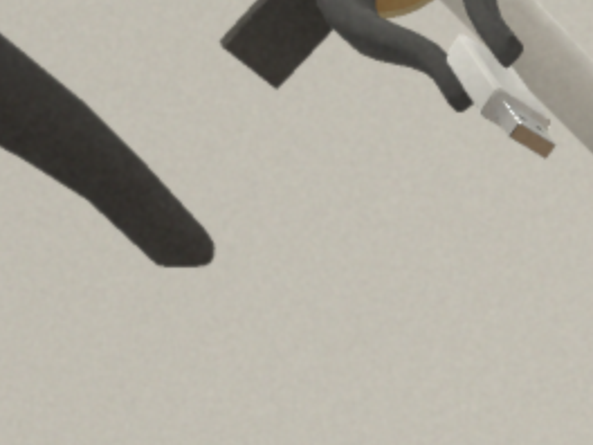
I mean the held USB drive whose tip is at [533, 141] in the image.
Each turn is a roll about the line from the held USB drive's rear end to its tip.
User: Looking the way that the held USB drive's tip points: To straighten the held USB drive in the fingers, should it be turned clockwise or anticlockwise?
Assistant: anticlockwise
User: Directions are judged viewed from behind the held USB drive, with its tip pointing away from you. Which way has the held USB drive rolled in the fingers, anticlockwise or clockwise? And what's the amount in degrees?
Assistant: clockwise, 12°
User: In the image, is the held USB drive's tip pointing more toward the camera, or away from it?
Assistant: toward
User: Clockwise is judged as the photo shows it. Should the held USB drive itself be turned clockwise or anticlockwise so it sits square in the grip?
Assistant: clockwise
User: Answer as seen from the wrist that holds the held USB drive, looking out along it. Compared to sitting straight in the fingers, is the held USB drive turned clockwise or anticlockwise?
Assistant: clockwise
